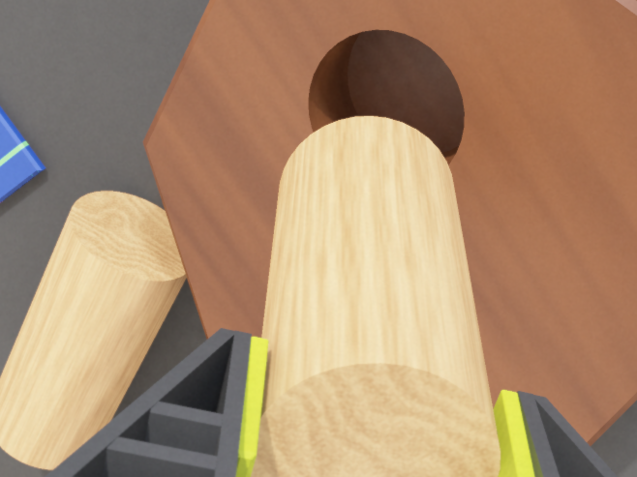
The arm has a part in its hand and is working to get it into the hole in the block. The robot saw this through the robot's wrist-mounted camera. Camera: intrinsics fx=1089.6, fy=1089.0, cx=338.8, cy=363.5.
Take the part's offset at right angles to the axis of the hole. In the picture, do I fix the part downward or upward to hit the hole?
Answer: Fix it upward in the picture.

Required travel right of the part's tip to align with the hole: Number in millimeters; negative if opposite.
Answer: -3.8

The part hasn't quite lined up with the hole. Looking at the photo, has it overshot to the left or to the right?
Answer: It has overshot to the right.

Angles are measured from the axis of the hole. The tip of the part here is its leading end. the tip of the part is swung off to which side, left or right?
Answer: left

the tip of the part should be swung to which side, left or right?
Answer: right

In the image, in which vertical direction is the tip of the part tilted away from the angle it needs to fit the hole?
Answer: Up

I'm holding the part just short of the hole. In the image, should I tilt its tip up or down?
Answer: Down

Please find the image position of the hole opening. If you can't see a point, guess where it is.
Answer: (384, 113)

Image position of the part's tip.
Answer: (366, 199)

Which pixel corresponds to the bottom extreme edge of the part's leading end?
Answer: (365, 274)

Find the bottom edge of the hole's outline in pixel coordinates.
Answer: (382, 190)

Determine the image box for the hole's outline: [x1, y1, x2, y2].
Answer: [308, 30, 464, 190]

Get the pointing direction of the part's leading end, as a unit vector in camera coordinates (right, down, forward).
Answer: [0.01, -0.58, 0.81]

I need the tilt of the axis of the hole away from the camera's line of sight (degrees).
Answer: 25 degrees

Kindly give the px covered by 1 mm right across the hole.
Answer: 6.4

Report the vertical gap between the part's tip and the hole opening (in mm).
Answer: 19.0 mm

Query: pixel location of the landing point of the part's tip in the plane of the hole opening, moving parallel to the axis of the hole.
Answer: (407, 154)

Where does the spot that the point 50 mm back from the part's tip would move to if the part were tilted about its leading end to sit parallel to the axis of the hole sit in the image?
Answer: (200, 377)
